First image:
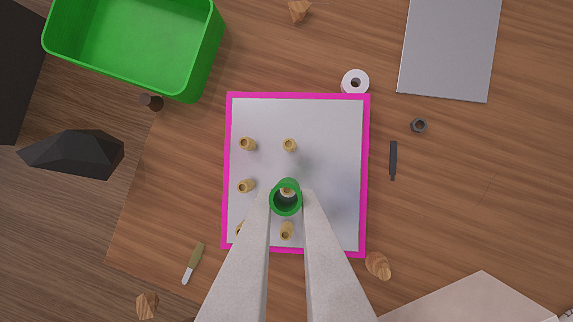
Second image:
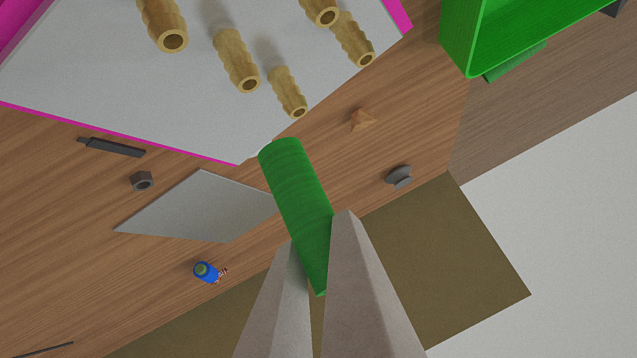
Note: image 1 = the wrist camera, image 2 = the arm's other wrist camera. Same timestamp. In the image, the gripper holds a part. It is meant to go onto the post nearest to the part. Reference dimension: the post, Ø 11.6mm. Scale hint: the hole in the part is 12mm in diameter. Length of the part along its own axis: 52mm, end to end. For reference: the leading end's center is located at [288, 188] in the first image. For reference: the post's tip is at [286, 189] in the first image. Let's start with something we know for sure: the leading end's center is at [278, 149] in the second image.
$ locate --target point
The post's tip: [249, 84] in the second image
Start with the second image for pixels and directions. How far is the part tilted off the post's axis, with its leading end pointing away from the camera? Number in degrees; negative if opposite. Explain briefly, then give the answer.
If it were straight, the part would be seen about 63° from end-on
It's seen about 64° from end-on
Its rear end leans 64 - 63 = 1° further from the camera, so its leading end points nearer to the camera
So: -1

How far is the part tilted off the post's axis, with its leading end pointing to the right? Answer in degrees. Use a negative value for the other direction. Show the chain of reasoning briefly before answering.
Leading end at [278, 149]
30 mm back along its center line: [312, 224]
If it were straight, that would be at [315, 222]
The difference has a component of 3.5 px to the left
At about 3.03 px/mm, that's 3.5 / 3.03 = 1.2 mm
Its rear end leans asin(1.2 / 30) = 2° that way, so its leading end points to the right
So: 2

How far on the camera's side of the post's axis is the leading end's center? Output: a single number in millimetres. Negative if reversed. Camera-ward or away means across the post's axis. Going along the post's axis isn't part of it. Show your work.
Leading end at [278, 149], post at [249, 84]
Gap along the axis ≈ 27.3 mm
Pushed straight on, it lands at [249, 92]
Its miss has a component of 6.9 px further from the camera
Scale that way ≈ 1.63 px/mm
Offset = 6.9 / 1.63 = 4.2 mm
So: -4.2
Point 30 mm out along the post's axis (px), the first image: [283, 194]
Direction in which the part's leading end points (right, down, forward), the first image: [0.03, 0.01, 1.00]
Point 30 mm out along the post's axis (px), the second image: [282, 149]
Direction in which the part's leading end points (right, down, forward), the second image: [-0.41, -0.85, 0.34]
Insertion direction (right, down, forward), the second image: [-0.44, -0.82, 0.36]
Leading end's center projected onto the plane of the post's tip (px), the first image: [290, 185]
